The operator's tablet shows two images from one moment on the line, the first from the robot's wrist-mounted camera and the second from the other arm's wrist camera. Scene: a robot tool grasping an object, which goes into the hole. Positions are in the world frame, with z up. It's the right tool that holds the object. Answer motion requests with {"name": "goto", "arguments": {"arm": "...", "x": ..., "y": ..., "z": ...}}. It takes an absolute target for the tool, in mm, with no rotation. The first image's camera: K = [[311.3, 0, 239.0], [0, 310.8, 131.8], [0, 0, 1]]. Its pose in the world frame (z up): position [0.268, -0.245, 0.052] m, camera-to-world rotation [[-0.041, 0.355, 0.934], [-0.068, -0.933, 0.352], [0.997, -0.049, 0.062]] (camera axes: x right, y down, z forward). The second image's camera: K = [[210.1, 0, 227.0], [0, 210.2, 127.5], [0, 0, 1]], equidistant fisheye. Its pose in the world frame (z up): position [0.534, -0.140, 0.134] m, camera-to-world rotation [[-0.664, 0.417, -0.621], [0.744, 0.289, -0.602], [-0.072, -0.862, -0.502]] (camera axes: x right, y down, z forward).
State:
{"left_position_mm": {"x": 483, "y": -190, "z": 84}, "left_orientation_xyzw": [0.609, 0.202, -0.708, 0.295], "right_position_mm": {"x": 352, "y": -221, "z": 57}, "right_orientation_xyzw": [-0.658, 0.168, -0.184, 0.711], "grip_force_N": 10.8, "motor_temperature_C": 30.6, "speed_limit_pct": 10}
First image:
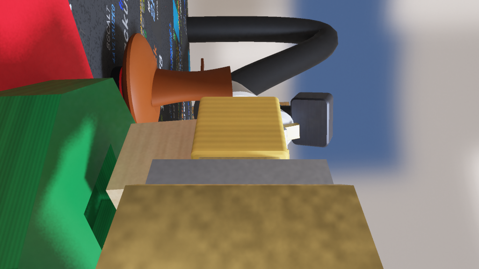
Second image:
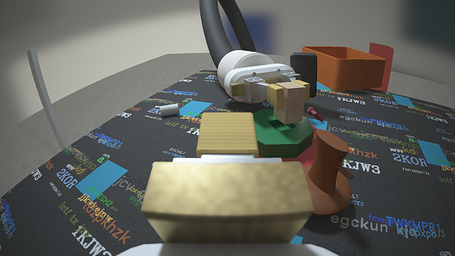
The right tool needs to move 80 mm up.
{"name": "goto", "arguments": {"arm": "right", "x": 352, "y": -221, "z": 137}}
